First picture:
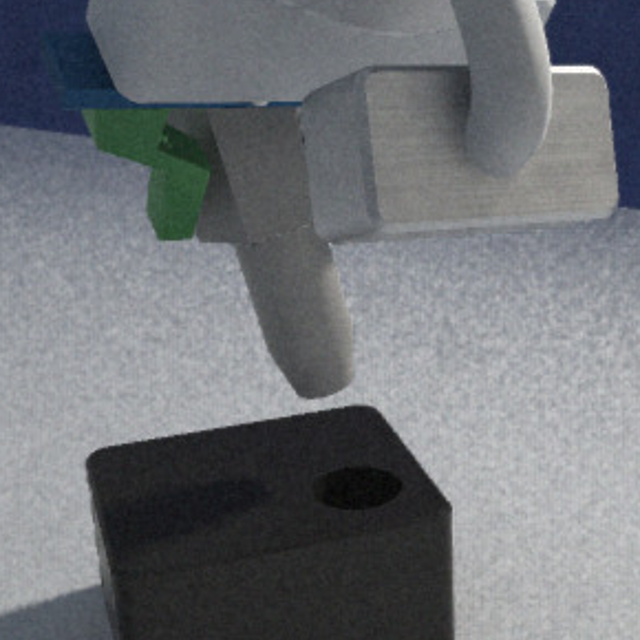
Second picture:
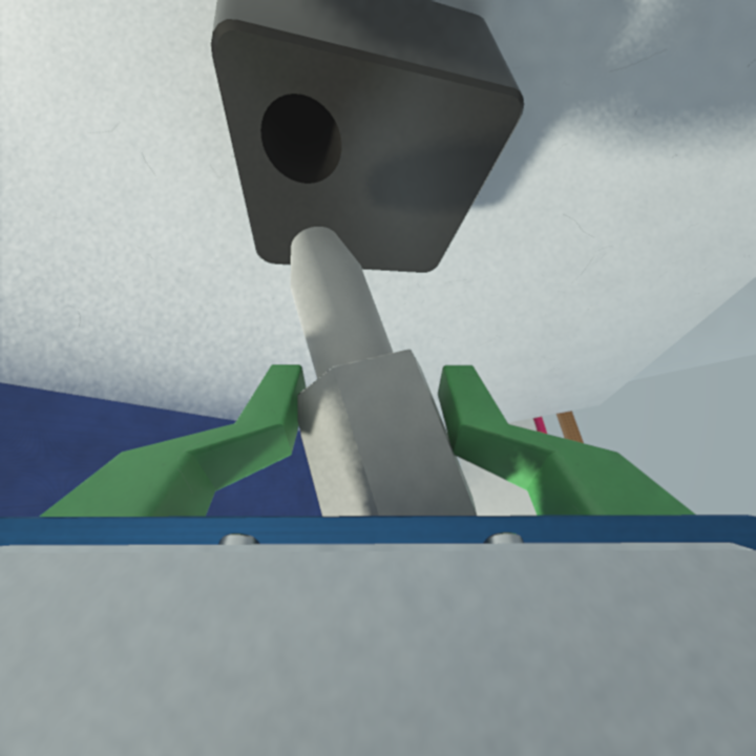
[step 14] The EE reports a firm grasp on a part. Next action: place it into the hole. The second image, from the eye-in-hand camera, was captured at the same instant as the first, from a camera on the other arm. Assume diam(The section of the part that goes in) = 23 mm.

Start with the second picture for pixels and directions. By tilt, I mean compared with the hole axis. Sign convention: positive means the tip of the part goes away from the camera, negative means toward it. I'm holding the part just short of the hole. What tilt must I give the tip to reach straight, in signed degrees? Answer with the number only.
3
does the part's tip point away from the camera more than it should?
no
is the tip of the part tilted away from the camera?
no
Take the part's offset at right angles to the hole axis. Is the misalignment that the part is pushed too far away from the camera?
Yes
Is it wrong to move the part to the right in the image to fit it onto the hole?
Yes
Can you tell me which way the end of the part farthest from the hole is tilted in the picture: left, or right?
Right
